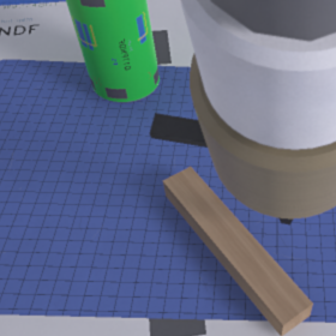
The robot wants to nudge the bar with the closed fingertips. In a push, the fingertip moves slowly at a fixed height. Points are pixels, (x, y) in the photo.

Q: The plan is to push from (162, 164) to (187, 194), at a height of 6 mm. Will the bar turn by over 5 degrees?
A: No
